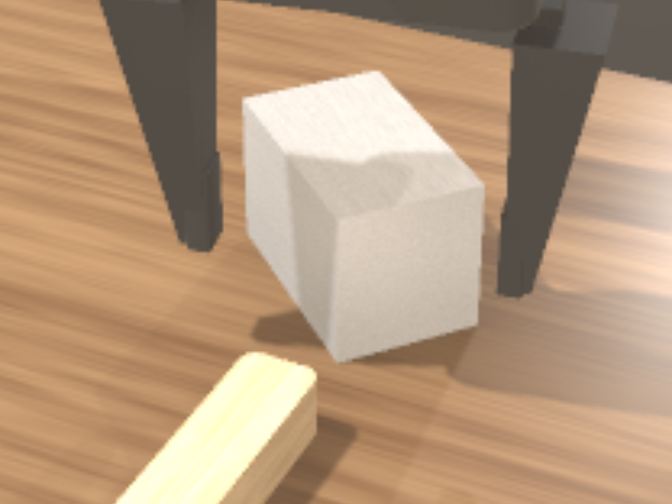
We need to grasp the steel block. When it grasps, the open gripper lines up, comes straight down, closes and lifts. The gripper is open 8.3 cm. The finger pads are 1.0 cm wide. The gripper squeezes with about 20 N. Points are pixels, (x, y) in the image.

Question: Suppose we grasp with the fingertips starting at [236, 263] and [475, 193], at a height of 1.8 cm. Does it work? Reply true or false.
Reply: true
